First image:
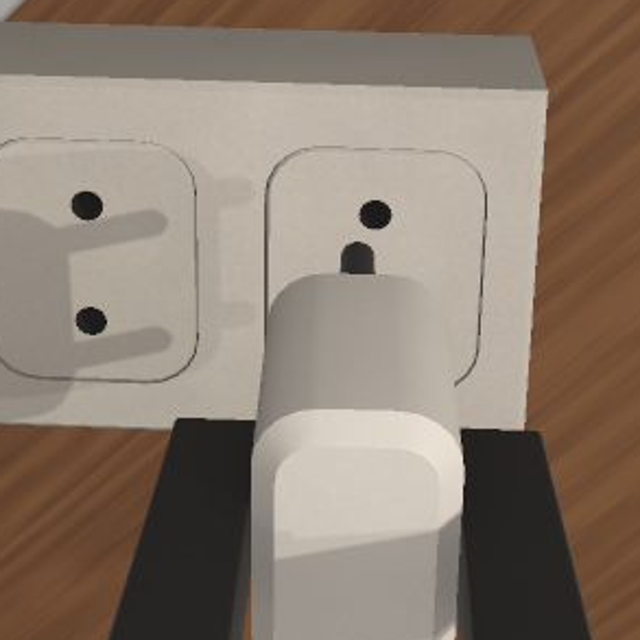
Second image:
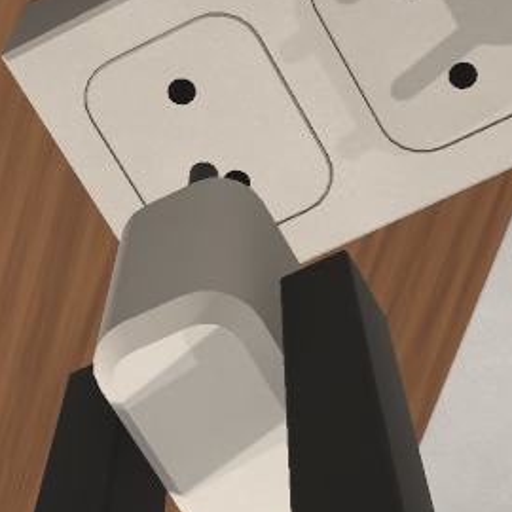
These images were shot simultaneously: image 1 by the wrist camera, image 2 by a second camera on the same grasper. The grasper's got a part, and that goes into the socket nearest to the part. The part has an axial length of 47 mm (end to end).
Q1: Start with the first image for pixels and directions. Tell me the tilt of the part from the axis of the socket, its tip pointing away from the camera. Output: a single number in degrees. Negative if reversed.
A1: -0.8
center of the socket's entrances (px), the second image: (209, 137)

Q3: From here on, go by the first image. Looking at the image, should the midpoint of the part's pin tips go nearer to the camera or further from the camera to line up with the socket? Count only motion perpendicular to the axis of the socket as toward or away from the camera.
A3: further

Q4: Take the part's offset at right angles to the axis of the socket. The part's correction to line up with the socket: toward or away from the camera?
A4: Away

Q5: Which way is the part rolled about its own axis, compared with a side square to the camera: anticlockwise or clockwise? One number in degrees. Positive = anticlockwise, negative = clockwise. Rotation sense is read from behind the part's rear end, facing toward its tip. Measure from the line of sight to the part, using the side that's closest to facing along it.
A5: -1.1
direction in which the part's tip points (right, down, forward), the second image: [0.06, -0.30, 0.95]
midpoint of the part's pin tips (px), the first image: (355, 319)
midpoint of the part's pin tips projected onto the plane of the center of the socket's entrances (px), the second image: (235, 155)
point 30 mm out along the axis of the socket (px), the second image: (203, 231)
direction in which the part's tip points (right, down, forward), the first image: [0.02, -0.32, 0.95]

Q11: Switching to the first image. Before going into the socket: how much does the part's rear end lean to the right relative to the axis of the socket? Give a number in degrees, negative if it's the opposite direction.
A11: +0.9
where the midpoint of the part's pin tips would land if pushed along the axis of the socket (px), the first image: (358, 242)
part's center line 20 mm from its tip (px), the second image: (230, 300)
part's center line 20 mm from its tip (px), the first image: (355, 409)
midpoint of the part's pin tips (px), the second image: (234, 223)
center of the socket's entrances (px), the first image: (373, 273)
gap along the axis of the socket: 22.0 mm
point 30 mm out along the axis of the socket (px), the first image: (372, 388)

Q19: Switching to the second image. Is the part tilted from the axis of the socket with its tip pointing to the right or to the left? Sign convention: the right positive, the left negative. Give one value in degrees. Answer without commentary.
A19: +1.2

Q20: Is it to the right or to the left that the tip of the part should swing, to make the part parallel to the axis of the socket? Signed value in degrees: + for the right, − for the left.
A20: -1.2
